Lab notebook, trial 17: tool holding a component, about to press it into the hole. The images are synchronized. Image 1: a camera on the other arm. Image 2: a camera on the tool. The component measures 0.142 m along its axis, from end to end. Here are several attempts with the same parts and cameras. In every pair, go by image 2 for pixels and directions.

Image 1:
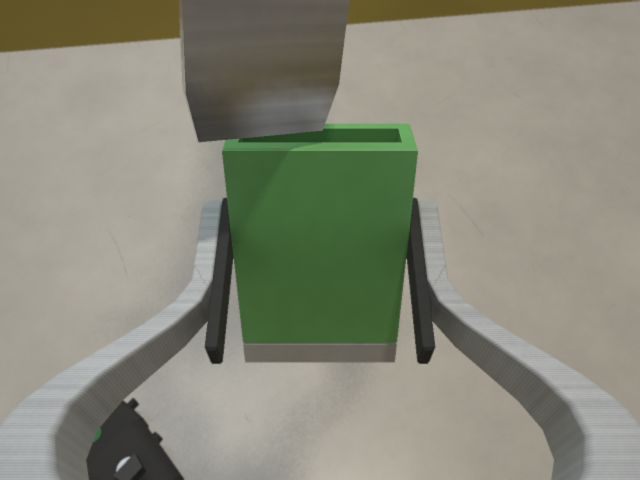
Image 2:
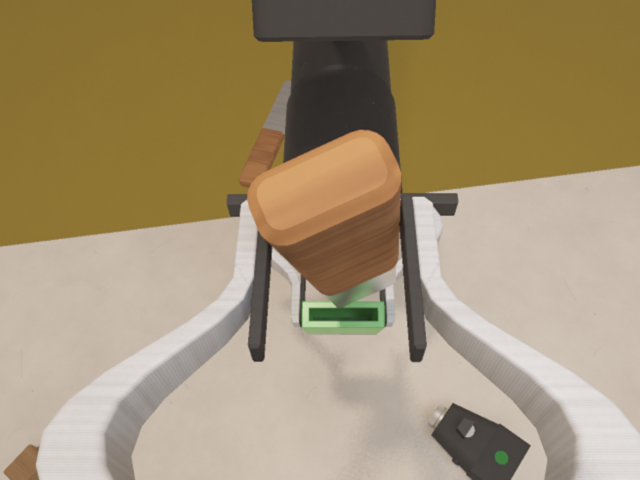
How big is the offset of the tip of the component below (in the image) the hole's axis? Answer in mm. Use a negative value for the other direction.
-7.2

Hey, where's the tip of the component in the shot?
(366, 295)

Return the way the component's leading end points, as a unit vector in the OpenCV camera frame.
[0.13, 0.21, 0.97]

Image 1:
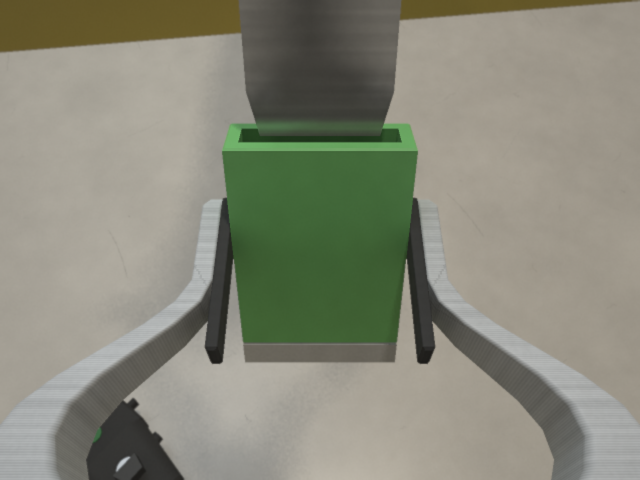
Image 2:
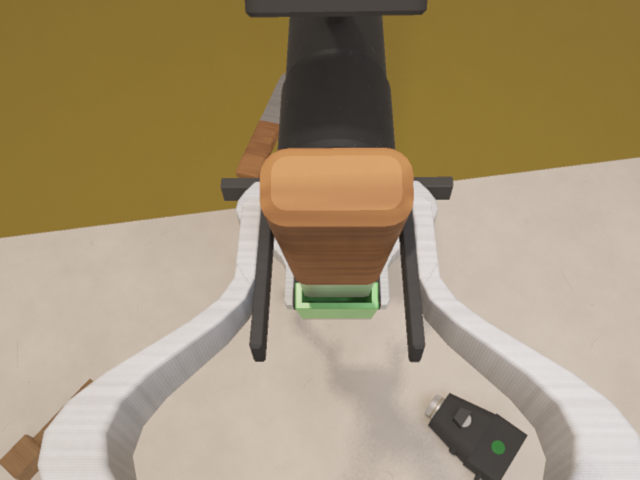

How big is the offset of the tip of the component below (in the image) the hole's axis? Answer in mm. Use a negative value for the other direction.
0.0

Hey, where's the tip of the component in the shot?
(336, 295)

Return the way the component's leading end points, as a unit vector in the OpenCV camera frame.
[0.03, 0.21, 0.98]

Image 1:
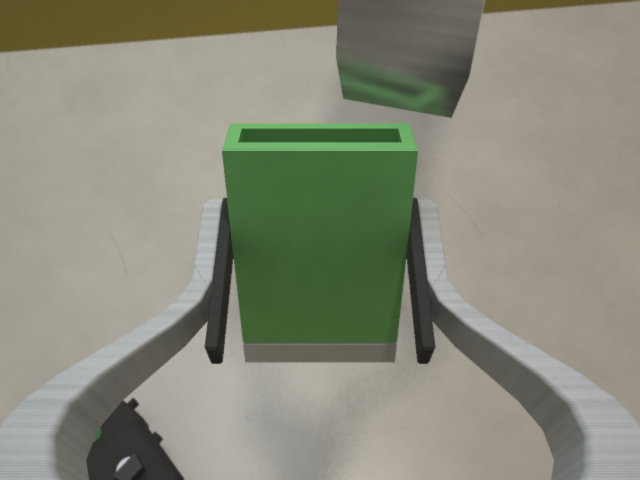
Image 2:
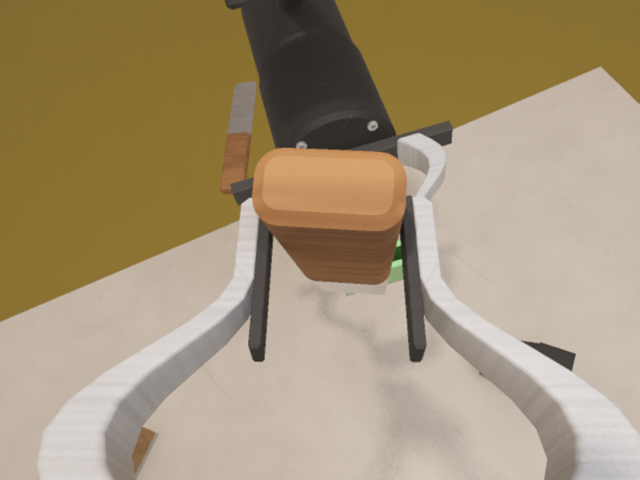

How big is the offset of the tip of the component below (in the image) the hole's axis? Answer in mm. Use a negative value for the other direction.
13.5

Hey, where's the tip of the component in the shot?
(353, 291)

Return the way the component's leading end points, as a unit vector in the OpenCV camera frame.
[0.08, 0.20, 0.98]

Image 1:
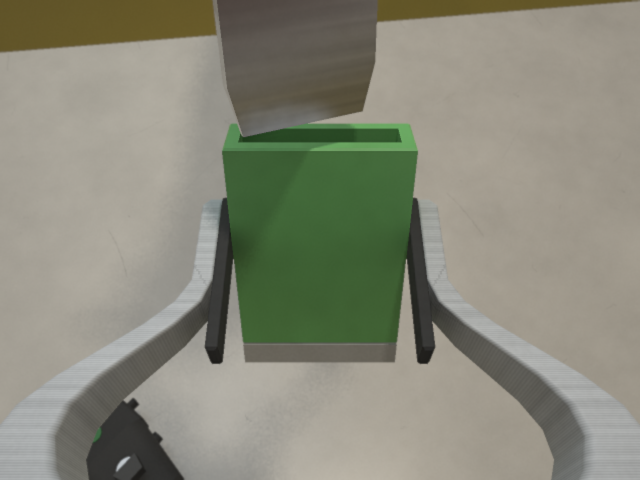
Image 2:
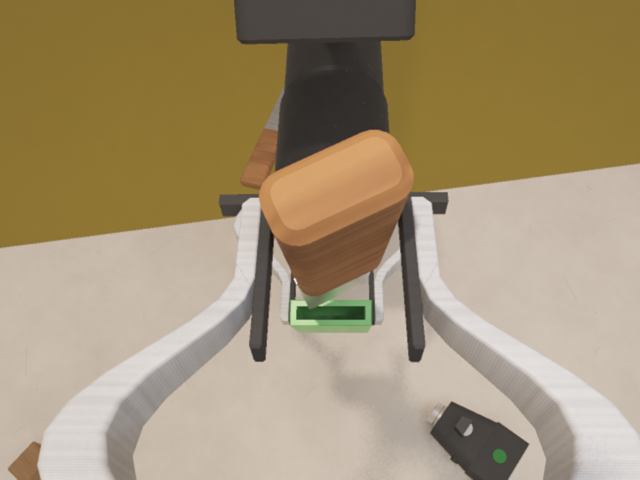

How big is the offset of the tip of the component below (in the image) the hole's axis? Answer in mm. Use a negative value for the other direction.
-6.2

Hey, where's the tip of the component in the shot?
(336, 295)

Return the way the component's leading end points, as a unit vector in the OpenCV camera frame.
[0.03, 0.21, 0.98]

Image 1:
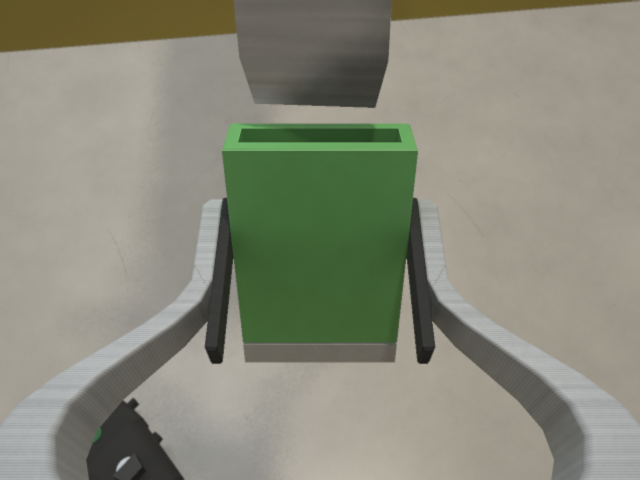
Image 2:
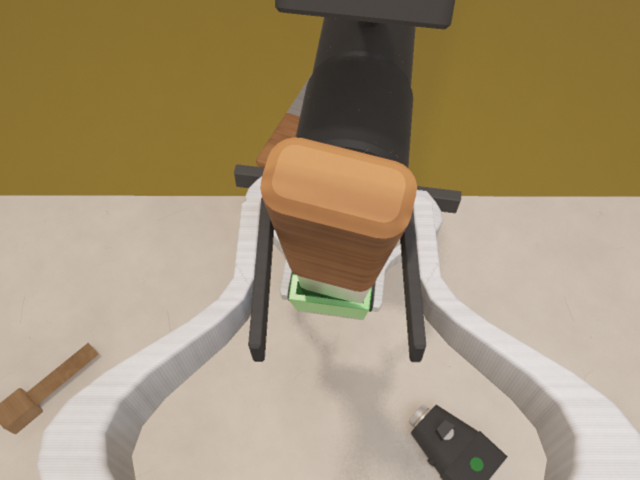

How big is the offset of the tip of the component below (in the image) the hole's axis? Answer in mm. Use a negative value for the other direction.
1.8

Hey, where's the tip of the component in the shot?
(331, 295)

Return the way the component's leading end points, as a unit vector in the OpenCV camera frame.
[0.01, 0.21, 0.98]
